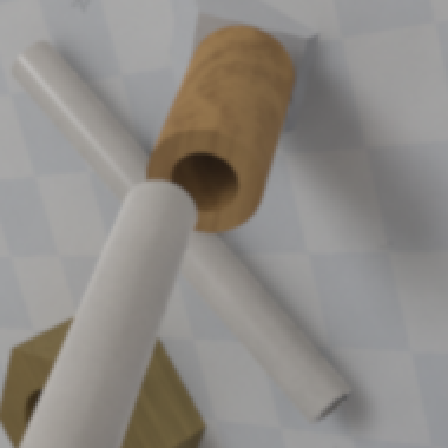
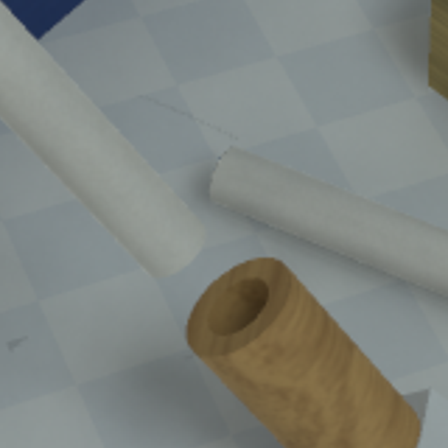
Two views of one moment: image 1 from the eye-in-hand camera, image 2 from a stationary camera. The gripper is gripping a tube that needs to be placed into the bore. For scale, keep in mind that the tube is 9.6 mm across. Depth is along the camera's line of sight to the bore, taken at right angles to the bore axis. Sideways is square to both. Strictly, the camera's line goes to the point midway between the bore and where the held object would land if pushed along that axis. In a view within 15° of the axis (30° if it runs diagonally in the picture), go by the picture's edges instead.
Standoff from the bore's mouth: 17.7 mm
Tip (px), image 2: [175, 248]
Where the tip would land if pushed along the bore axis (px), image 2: [251, 331]
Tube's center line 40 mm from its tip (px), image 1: [82, 415]
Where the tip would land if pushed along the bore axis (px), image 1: [186, 143]
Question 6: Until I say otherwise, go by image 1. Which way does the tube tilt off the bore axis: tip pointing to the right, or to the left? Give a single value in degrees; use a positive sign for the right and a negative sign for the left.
0
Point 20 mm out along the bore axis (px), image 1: [176, 262]
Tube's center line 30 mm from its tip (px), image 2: [34, 96]
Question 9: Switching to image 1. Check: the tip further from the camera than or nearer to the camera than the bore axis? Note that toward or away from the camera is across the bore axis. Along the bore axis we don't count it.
Nearer
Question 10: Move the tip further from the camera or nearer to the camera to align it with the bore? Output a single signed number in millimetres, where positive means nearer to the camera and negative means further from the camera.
-5.0
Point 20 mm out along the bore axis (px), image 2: [153, 213]
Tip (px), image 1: [160, 212]
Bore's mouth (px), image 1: [204, 182]
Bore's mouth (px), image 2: [238, 306]
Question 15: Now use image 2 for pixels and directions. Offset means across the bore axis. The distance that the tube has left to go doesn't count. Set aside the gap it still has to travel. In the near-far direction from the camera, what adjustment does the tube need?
Move it farther from the camera.
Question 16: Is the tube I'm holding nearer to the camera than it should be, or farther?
It's nearer than it should be.
